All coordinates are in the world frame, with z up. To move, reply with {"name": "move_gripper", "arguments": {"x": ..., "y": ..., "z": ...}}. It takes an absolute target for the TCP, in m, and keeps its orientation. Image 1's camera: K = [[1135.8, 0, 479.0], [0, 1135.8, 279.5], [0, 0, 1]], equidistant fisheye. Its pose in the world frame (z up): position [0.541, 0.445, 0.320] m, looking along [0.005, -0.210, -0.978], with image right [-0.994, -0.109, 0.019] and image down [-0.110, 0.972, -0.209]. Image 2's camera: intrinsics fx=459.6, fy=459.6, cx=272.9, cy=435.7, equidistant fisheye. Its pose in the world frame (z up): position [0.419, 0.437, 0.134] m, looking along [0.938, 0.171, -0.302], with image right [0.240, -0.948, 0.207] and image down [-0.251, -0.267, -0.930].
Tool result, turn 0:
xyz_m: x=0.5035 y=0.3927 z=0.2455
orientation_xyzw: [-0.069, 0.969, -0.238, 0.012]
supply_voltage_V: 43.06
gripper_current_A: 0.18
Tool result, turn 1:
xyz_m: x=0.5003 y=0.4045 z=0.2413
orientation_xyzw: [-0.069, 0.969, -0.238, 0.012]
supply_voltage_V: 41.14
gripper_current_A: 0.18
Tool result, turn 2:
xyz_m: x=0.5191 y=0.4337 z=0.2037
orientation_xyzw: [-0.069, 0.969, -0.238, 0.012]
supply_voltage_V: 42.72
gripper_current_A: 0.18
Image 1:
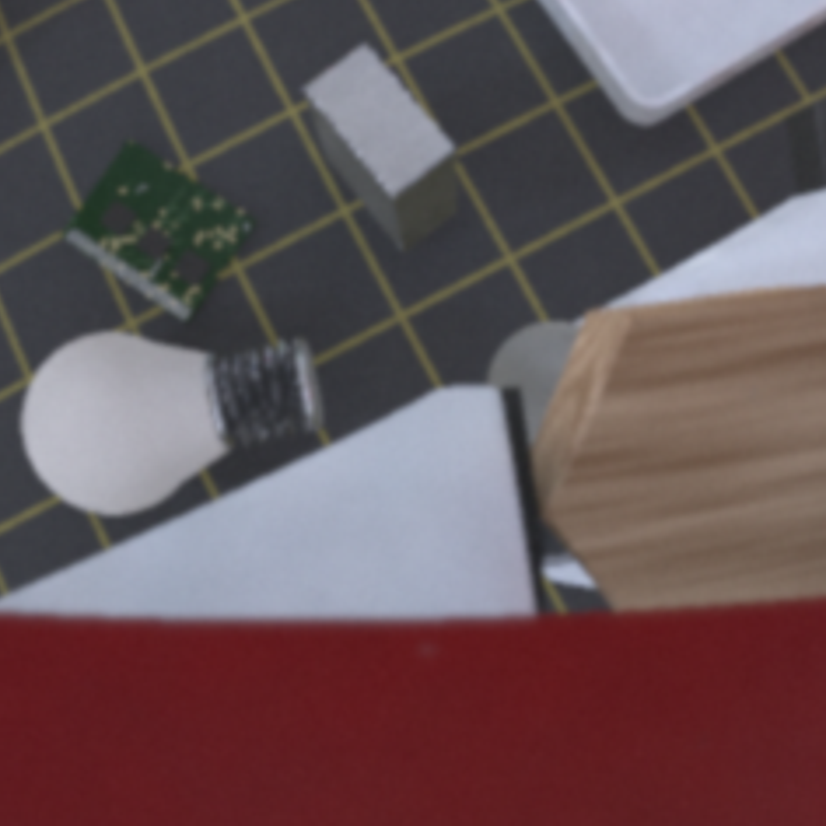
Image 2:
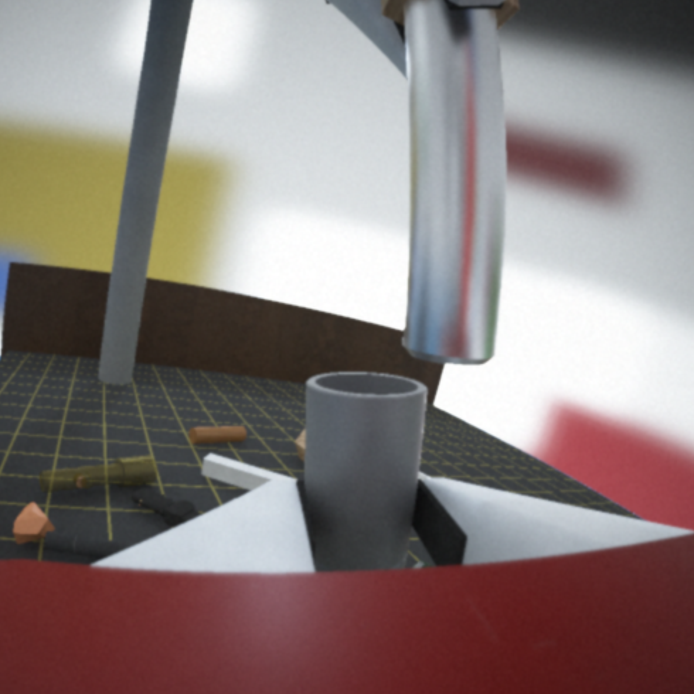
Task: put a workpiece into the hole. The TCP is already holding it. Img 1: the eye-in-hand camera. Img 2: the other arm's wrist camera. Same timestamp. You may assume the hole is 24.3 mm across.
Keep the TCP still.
{"name": "move_gripper", "arguments": {"x": 0.5191, "y": 0.4337, "z": 0.2037}}
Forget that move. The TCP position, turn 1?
x=0.5003 y=0.4045 z=0.2413
